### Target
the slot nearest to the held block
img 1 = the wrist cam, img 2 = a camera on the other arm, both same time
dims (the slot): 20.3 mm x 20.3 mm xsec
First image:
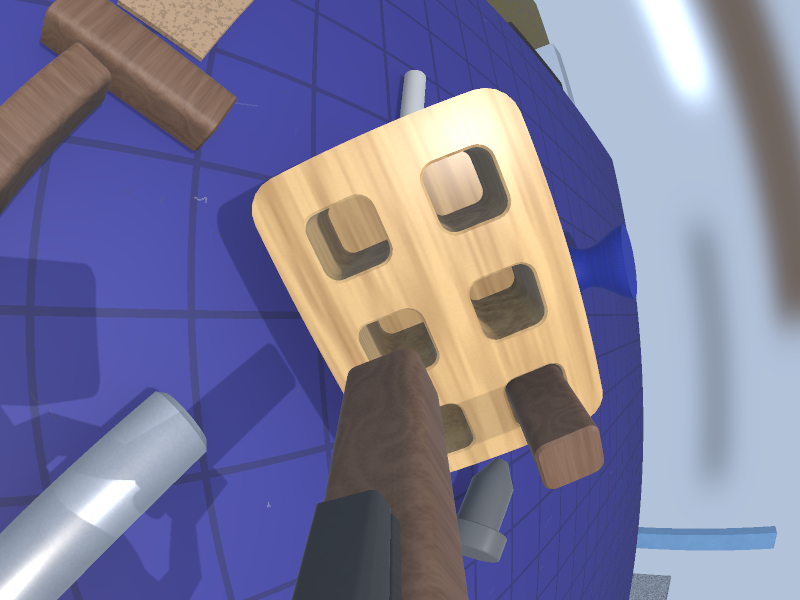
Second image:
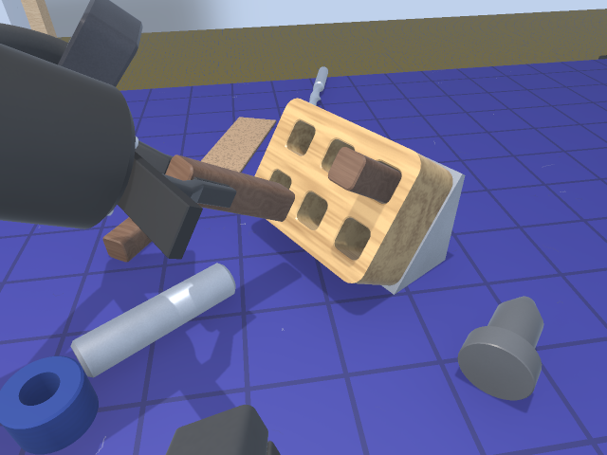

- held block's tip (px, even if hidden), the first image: (393, 386)
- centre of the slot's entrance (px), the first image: (397, 347)
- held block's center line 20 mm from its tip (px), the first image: (393, 439)
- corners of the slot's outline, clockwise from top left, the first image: (352, 331), (416, 306), (441, 363), (381, 385)
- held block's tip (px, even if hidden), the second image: (280, 202)
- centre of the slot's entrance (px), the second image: (311, 210)
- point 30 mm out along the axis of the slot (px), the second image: (277, 202)
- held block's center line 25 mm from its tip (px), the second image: (249, 195)
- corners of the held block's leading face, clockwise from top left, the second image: (277, 183), (296, 195), (283, 222), (266, 209)
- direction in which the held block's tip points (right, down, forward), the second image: [0.62, 0.10, 0.78]
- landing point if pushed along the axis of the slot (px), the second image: (309, 209)
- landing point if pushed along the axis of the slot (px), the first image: (395, 342)
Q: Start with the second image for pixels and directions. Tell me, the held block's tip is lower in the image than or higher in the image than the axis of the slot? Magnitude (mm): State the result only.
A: 0.4 mm higher
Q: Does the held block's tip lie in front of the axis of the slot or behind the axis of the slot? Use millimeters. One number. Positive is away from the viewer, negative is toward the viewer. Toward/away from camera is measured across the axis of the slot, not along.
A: +1.8
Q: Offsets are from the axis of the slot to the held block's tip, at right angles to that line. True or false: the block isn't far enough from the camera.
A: False
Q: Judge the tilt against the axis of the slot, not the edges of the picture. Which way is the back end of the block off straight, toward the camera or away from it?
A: Toward the camera, by 2°.
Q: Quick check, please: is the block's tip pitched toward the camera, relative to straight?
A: No
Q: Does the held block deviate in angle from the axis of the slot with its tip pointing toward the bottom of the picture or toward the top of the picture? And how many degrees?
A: 1° up
